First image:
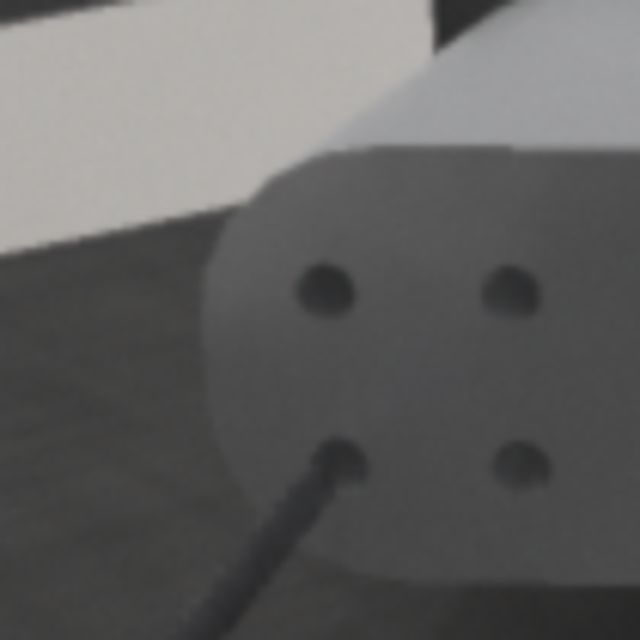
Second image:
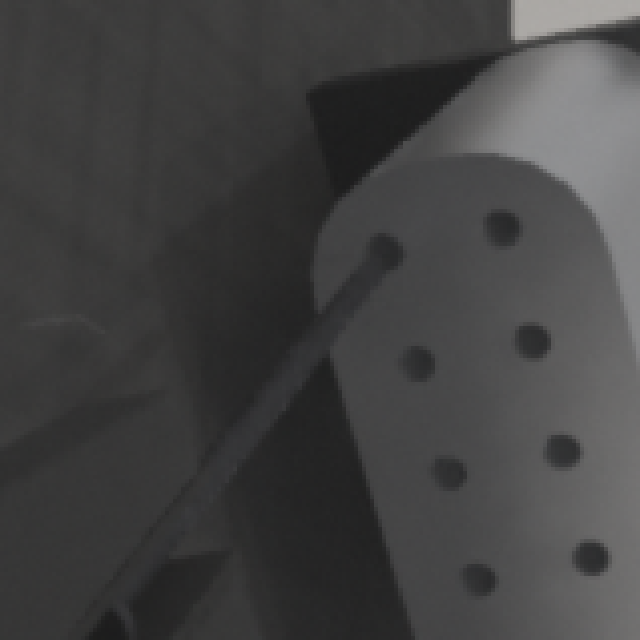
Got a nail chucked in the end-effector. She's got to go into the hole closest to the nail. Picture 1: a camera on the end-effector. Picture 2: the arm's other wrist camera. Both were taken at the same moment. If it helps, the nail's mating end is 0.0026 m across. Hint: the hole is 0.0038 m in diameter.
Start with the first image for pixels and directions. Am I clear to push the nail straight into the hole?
No. Swing the nail's rear end 3° to the left, pivoting on its tip. Then guide it straight in.
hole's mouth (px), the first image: [339, 466]
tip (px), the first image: [332, 465]
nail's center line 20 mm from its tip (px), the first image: [226, 598]
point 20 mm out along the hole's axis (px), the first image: [218, 598]
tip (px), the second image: [385, 255]
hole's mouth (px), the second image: [383, 252]
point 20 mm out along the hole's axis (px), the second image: [310, 330]
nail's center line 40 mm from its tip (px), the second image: [222, 459]
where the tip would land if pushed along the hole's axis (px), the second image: [388, 251]
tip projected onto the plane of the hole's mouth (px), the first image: [338, 459]
